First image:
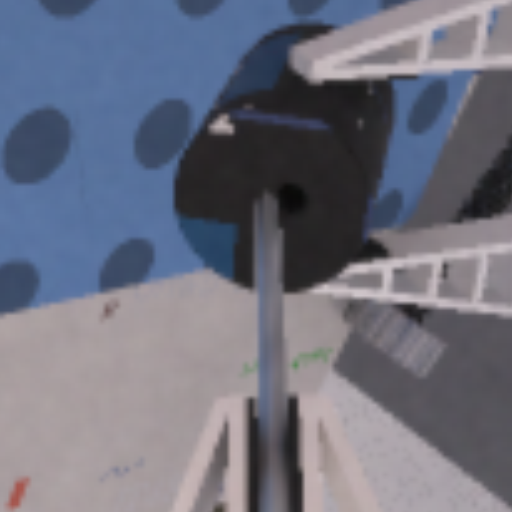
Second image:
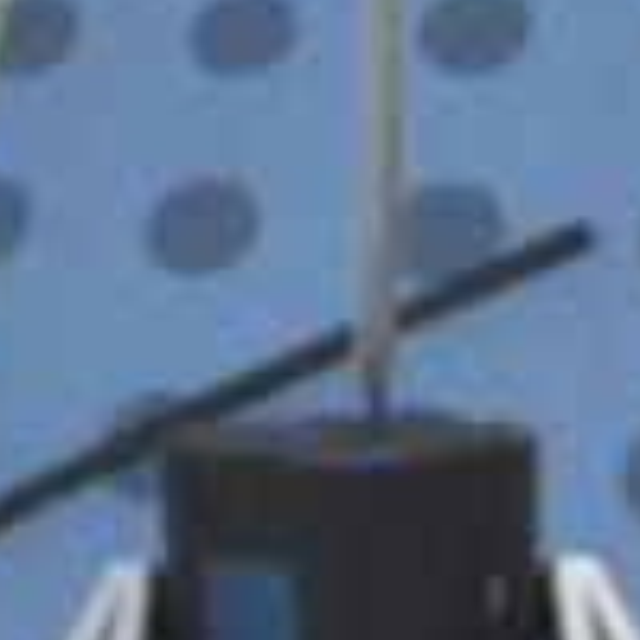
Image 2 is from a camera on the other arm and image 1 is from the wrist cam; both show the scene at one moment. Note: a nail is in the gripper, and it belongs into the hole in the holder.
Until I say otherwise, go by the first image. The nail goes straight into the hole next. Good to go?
No. Tilt the nail's back end 10° to the left and 4° further from the camera, pivoting on its tip. Shift the nail 3 mm to the right. Then slide it straight in.
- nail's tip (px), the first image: [267, 192]
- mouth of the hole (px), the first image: [289, 200]
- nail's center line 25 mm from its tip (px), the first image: [269, 272]
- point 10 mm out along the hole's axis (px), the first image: [278, 230]
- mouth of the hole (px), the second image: [364, 435]
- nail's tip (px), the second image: [375, 427]
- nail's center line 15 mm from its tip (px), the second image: [378, 230]
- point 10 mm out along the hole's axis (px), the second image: [363, 299]
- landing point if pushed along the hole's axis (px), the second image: [375, 430]
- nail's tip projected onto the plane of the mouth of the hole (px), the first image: [267, 191]
